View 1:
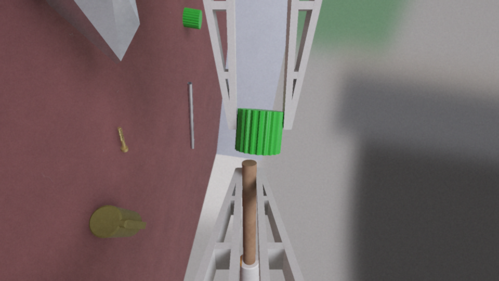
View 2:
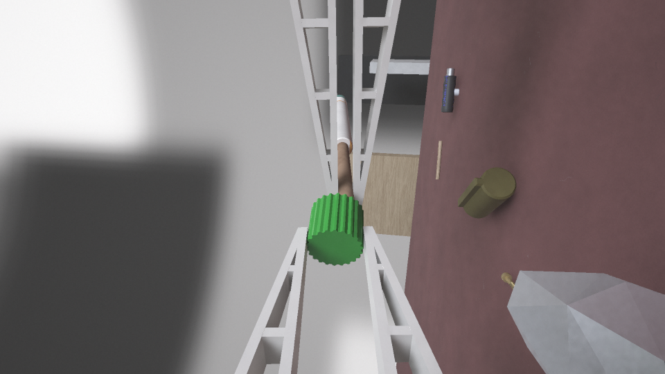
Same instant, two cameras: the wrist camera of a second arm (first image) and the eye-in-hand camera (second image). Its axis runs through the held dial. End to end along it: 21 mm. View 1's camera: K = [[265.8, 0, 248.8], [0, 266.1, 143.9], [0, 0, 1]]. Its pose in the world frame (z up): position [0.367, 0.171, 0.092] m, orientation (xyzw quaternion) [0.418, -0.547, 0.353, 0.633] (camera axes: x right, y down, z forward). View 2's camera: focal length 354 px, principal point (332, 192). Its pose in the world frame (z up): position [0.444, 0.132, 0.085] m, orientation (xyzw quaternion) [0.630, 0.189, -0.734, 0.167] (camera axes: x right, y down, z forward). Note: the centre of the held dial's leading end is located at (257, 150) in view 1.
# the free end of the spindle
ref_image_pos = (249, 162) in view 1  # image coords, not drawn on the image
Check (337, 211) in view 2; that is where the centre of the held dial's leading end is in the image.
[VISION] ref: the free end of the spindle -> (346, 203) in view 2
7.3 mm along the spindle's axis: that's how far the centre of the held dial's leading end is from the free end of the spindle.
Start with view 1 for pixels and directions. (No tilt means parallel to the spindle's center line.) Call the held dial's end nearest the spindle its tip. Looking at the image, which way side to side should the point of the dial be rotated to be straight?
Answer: Right
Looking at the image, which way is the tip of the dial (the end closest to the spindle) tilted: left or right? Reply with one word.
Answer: left
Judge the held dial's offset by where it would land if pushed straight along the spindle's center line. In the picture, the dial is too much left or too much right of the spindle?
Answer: Too much right
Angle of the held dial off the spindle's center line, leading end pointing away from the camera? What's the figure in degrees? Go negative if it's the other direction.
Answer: -14.0
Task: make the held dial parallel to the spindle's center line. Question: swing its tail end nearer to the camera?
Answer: Yes
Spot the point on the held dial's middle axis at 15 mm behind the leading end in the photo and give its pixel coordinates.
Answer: (259, 121)
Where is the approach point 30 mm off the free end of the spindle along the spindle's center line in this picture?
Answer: (249, 108)
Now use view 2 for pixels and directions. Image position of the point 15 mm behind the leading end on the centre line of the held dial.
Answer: (335, 237)
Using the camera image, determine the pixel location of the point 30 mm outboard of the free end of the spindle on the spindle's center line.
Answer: (349, 242)
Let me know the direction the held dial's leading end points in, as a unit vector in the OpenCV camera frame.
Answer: [0.07, -0.68, 0.73]
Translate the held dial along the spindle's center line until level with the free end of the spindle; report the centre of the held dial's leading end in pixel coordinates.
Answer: (337, 203)
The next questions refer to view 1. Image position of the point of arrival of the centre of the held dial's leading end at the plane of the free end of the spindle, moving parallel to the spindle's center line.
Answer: (257, 163)
